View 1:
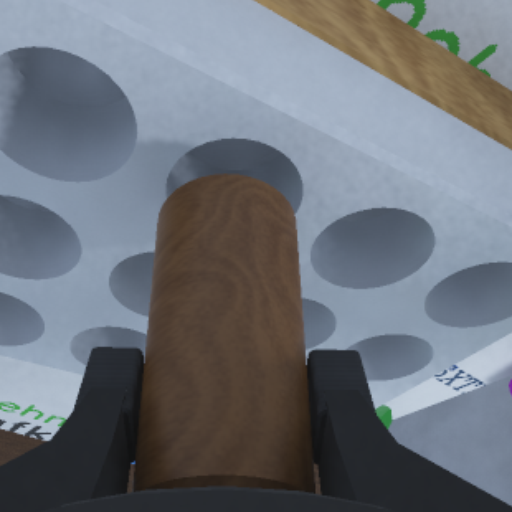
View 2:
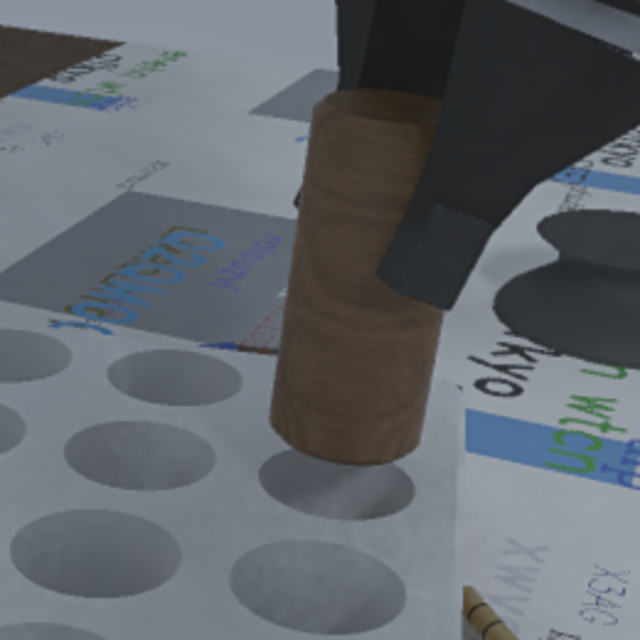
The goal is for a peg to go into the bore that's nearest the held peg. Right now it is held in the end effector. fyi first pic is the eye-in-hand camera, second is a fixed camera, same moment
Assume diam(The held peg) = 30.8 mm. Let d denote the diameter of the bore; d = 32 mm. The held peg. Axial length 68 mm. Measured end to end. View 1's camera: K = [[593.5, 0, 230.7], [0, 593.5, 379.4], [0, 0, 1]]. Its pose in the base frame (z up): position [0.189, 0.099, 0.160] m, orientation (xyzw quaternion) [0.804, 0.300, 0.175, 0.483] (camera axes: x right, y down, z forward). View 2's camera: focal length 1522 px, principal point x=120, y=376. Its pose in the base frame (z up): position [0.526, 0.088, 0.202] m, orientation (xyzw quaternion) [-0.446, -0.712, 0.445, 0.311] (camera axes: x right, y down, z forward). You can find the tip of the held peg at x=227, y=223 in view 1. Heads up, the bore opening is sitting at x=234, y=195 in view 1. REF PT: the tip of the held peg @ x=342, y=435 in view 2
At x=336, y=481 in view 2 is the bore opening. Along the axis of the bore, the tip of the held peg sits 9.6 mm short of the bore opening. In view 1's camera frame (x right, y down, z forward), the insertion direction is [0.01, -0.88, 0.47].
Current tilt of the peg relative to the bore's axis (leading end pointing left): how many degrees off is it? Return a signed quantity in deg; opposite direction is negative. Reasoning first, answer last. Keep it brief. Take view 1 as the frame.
Leading end at x=227, y=223
50 mm back along its center line: x=224, y=423
If it were straight, that would be at x=223, y=428
The difference has a component of 1.1 px right
At about 5.48 px/mm, that's 1.1 / 5.48 = 0.2 mm
Its rear end leans asin(0.2 / 50) = 0° that way
=> 0
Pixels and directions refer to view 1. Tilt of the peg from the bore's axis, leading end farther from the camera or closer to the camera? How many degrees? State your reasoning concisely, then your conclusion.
Leading end at x=227, y=223
50 mm back along its center line: x=224, y=423
If it were straight, that would be at x=223, y=428
The difference has a component of 4.8 px closer to the camera
At about 2.21 px/mm, that's 4.8 / 2.21 = 2.2 mm
Its rear end leans asin(2.2 / 50) = 3° that way, so its leading end points farther from the camera
=> 3 degrees farther
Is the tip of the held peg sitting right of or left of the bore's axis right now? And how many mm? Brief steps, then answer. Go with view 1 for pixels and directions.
Leading end at x=227, y=223, bore at x=234, y=195
Gap along the axis ≈ 9.6 mm
Pushed straight in, it lands at x=227, y=191
Its miss has a component of 6.9 px left
Scale that way ≈ 4.31 px/mm
Offset = 6.9 / 4.31 = 1.6 mm
=> 1.6 mm left
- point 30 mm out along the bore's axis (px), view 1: x=233, y=300
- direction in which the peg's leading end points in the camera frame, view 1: [0.00, -0.86, 0.51]
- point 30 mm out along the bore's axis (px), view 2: x=352, y=346
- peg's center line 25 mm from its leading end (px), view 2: x=361, y=321
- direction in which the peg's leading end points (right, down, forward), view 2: [-0.09, 0.91, 0.40]
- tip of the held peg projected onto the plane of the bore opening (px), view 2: x=337, y=477
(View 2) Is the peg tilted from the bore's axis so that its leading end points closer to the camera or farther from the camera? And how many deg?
1 degree closer
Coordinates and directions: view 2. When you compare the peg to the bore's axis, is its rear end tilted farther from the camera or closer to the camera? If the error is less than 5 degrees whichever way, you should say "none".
none
